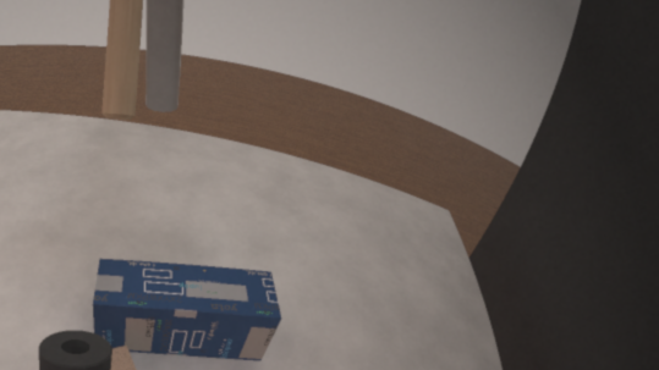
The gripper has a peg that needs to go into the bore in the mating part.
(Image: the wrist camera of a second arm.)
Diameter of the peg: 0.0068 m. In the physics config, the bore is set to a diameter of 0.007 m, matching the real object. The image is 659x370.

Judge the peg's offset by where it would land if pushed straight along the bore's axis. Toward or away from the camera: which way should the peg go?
Toward the camera

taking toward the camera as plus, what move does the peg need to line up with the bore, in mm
+2 mm

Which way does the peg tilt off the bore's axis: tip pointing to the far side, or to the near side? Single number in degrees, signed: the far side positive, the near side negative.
-0.7

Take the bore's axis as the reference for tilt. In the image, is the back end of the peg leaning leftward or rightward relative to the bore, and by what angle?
Rightward, 1.7°

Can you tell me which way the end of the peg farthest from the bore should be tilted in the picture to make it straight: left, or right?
Left

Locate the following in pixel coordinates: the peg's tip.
(118, 118)

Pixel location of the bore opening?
(75, 346)

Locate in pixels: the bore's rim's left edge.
(61, 345)

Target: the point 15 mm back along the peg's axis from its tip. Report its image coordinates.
(123, 49)

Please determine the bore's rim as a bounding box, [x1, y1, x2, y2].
[61, 339, 90, 354]

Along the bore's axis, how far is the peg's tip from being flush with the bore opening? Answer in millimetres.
52 mm

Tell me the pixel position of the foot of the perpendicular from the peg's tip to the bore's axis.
(83, 116)

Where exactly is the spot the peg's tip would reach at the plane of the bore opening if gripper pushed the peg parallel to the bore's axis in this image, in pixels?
(104, 343)
